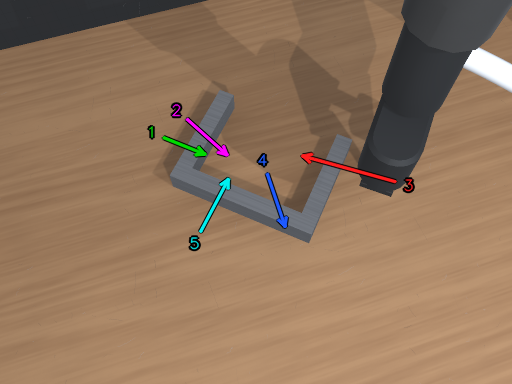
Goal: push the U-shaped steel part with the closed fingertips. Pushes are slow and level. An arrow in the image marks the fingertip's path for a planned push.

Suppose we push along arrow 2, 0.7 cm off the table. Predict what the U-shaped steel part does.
It slides along with almost no turn.
